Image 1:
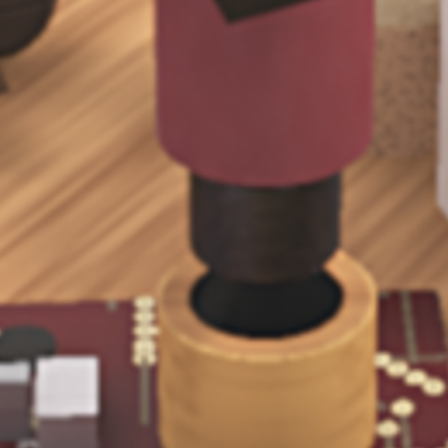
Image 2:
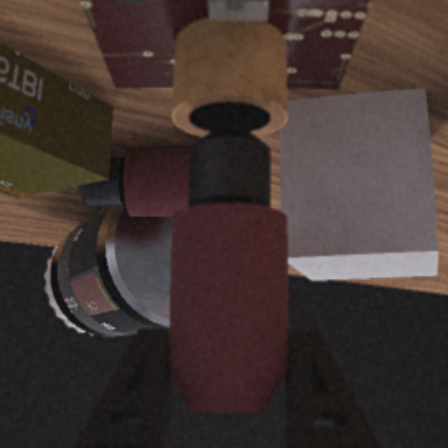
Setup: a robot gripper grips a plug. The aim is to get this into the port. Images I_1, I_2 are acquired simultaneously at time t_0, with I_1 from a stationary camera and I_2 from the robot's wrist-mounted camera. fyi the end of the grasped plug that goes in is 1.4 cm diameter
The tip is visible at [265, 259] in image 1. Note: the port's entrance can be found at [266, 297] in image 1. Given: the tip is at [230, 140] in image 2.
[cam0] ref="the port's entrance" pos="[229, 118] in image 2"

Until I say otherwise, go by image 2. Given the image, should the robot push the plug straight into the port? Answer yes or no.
Yes. It's lined up and straight, so slide it straight in.
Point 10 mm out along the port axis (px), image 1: [265, 206]
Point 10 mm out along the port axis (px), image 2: [229, 172]
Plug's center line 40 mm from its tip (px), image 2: [228, 375]
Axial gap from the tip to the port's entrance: 4 mm
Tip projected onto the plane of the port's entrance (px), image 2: [230, 118]
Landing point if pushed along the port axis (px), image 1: [265, 296]
